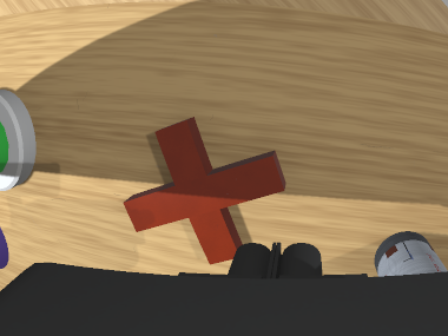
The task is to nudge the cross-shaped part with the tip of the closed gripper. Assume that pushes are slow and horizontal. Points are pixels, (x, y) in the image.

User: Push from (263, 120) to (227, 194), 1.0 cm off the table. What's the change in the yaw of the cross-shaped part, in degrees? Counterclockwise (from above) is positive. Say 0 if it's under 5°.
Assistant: -20
